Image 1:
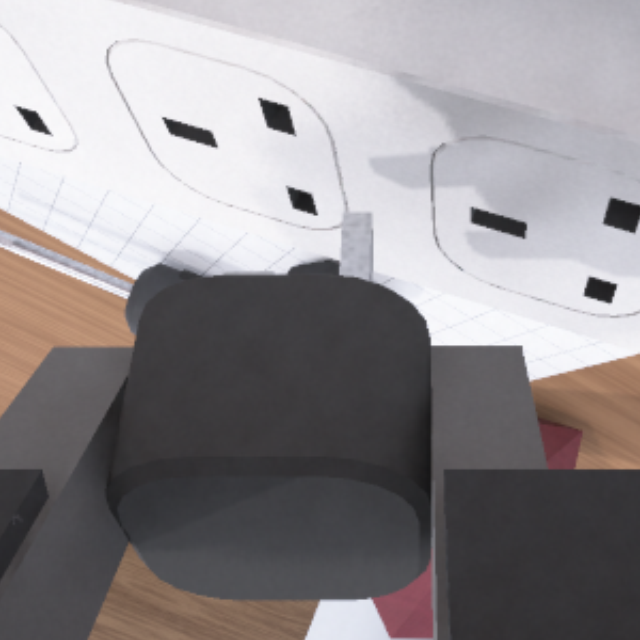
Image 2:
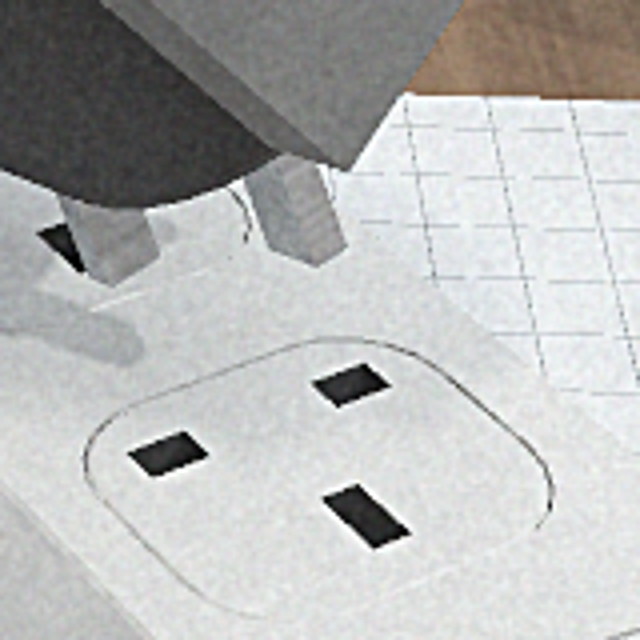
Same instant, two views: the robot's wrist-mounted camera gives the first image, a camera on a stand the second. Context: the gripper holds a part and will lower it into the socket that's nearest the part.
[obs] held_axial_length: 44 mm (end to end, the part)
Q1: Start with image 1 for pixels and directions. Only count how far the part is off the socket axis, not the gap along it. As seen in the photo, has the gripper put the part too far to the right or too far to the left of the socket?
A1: It has put it too far to the right.
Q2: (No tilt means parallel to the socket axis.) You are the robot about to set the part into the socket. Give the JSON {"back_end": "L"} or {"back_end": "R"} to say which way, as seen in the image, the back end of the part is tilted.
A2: {"back_end": "R"}
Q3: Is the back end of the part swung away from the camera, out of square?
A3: No
